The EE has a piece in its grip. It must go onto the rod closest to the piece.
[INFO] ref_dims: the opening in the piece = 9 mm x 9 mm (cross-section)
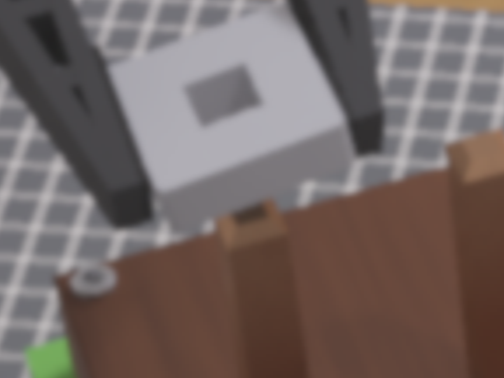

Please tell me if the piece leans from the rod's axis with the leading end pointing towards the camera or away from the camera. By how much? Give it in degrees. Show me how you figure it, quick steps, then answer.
If it were straight, the piece would be seen about 47° from end-on
It's seen about 46° from end-on
Its tail end leans 47 - 46 = 1° towards the camera, so its leading end points away from the camera
Answer: Away, 1 degree
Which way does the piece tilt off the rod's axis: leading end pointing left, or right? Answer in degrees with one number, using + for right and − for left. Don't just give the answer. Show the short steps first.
Leading end at (236, 138)
10 mm back along its center line: (220, 87)
If it were straight, that would be at (227, 85)
The difference has a component of 7.5 px left
At about 7.54 px/mm, that's 7.5 / 7.54 = 1.0 mm
Its tail end leans asin(1.0 / 10) = 6° that way, so its leading end points right
Answer: +6
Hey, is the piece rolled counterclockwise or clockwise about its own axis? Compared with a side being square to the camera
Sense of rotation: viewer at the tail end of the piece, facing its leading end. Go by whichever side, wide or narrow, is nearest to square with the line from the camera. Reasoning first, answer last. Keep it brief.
Across its leading end, its midline runs from (144, 173) to (327, 104)
Square to the camera, that would run from (141, 166) to (330, 111)
So it's rolled about 6° counterclockwise
Answer: Counterclockwise
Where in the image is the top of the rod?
(248, 210)
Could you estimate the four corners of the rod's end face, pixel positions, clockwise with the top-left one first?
(226, 204), (259, 194), (269, 217), (236, 226)
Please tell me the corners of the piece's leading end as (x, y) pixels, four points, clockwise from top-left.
(116, 112), (297, 45), (358, 166), (172, 236)
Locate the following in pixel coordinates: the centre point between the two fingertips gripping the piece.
(250, 171)
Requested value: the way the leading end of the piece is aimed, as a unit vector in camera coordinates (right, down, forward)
[0.12, 0.68, 0.72]
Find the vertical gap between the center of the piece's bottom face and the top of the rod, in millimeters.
14.0 mm
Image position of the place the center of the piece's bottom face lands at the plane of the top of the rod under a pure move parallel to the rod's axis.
(247, 211)
